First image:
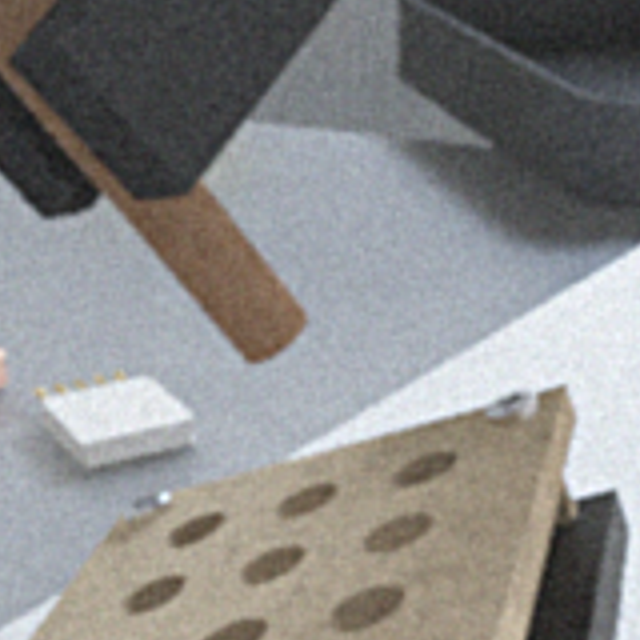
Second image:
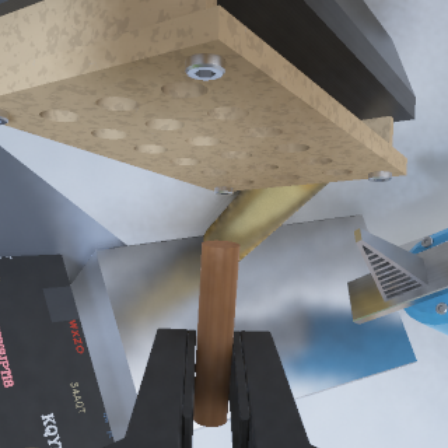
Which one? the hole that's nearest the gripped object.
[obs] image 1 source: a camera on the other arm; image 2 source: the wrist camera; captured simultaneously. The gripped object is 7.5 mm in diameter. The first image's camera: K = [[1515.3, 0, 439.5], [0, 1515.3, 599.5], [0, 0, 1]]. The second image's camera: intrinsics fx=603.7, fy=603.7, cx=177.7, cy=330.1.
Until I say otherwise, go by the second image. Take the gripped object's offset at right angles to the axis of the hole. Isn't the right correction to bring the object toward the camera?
Yes
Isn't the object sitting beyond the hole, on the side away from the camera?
Yes
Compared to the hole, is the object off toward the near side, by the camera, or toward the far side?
Toward the far side, 3.5 mm.
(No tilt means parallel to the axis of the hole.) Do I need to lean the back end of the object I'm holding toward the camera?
Yes.
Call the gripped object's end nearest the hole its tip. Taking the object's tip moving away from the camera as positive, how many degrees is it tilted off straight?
-17°
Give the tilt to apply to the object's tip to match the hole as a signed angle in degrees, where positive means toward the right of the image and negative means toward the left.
-2°
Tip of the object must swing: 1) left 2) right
1
